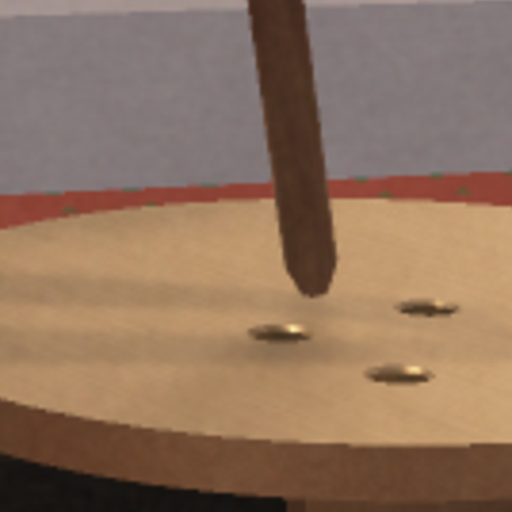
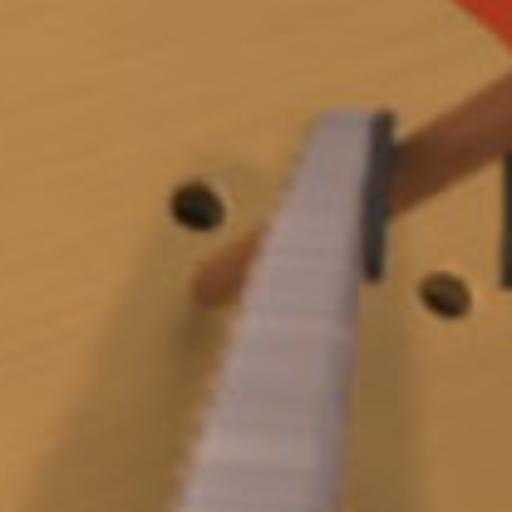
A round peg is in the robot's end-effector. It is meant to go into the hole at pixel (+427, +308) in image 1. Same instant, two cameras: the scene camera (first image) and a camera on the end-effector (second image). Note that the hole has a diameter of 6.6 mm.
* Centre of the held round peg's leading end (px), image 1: (314, 289)
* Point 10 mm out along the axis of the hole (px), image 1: (429, 224)
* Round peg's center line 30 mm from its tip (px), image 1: (284, 62)
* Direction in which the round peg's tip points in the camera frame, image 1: [0.13, 0.84, 0.53]
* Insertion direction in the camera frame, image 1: [-0.01, 0.97, 0.25]
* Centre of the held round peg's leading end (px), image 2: (202, 292)
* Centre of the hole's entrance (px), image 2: (199, 204)
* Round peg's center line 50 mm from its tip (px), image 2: (490, 124)
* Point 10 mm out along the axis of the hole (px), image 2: (219, 155)
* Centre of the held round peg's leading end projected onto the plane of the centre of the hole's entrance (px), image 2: (197, 303)
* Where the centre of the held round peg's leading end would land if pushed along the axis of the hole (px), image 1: (314, 309)

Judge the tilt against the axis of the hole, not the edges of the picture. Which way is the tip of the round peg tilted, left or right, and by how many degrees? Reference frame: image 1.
Right, 7 degrees

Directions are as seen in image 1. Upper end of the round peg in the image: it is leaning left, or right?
left

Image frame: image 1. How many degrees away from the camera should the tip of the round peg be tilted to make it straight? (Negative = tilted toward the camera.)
-19°

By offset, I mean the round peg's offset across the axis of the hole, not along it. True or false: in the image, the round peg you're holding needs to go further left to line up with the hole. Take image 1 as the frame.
False

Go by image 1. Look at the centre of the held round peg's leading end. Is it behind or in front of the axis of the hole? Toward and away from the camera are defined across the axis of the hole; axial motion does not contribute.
In front

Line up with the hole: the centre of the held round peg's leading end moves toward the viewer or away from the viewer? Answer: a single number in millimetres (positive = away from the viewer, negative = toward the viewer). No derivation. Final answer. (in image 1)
1.7
